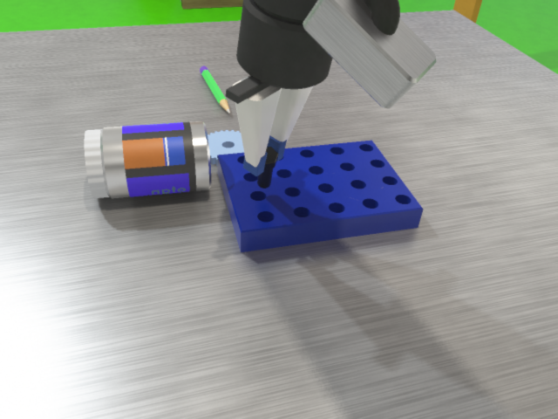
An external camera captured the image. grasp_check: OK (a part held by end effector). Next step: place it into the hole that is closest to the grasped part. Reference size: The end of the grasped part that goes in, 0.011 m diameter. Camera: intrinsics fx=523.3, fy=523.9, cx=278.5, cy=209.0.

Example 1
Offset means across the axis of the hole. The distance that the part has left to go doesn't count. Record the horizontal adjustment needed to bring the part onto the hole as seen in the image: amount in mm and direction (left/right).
4.4 mm left
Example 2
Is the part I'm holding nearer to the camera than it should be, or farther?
It's farther than it should be.
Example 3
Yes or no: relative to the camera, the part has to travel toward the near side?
Yes
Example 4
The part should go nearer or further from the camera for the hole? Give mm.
Nearer, 4.3 mm.
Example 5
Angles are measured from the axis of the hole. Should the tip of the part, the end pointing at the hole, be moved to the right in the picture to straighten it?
Yes
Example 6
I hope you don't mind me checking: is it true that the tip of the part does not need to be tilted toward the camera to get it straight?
No
